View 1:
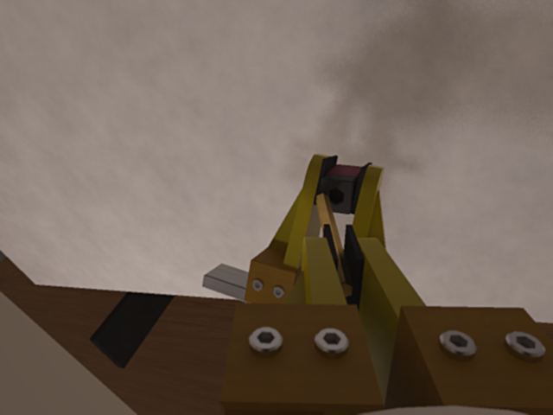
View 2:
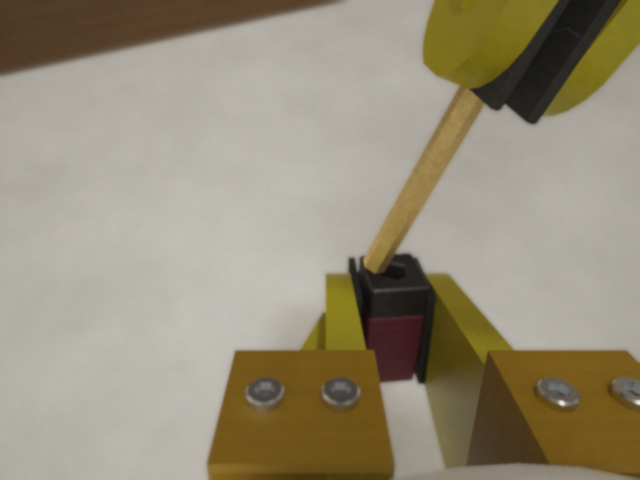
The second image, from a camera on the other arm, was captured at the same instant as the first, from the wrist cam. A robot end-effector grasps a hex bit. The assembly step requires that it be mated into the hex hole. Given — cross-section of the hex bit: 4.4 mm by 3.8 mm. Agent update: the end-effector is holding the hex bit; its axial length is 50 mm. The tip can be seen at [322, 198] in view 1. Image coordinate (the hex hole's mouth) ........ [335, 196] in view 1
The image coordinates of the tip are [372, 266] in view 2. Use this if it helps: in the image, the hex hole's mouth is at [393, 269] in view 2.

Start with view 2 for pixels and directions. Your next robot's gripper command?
Swing the hex bit's rear end 20 degrees to the left, pivoting on its tip. Twist it 3 degrees anticlockwise, as seen from its rear end. Shift the hex bit 3.7 mm to the right and 2.0 mm further from the camera. Then push it straight in.
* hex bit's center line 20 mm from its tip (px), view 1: [328, 226]
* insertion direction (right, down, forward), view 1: [0.35, -0.28, 0.89]
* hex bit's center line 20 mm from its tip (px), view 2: [426, 173]
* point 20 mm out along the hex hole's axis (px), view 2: [405, 169]
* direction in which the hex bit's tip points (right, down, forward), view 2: [-0.36, 0.77, 0.53]
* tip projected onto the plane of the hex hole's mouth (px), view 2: [372, 273]
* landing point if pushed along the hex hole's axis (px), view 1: [323, 197]
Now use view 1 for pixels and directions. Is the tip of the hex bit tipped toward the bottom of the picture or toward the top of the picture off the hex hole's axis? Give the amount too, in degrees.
up, 6 degrees
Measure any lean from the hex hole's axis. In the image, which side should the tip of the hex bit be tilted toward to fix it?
Right
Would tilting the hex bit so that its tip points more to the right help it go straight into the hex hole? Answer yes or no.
yes
